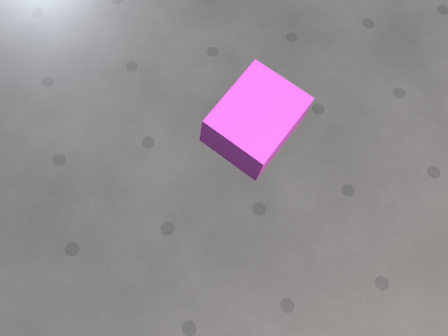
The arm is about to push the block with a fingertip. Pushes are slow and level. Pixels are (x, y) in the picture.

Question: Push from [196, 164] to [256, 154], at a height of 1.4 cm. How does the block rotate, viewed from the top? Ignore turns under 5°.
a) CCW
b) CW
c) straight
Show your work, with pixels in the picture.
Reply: In the picture, it goes mostly right.
The center of mass is at [255, 119].
The push's line passes below the center of mass.
Pushing right, below the center of mass, turns it counterclockwise.
Answer: a
